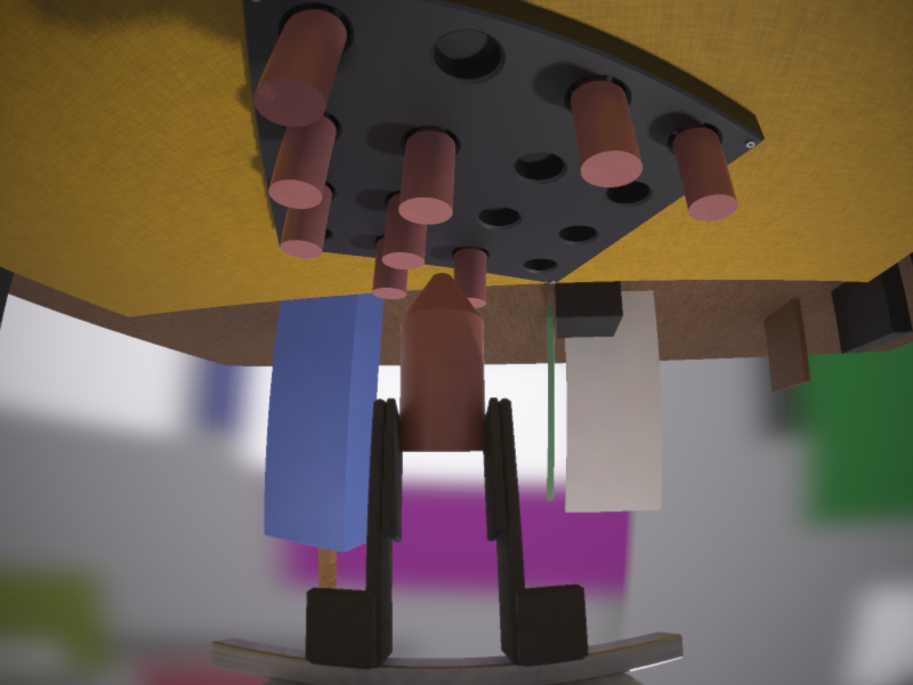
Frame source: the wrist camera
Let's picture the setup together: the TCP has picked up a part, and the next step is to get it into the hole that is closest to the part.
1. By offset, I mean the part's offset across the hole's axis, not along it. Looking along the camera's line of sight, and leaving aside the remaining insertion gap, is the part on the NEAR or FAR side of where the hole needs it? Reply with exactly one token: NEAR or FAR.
FAR
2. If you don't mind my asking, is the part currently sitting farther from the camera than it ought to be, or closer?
farther
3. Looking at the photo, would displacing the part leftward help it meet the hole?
No
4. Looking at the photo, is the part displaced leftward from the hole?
Yes
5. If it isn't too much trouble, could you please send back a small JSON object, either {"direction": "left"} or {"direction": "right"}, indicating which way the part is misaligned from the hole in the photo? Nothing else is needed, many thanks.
{"direction": "left"}
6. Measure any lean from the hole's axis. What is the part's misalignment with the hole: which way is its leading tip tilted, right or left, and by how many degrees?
Left, 2.4 degrees
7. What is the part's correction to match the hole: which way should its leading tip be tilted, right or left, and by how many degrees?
Right, 2.4 degrees
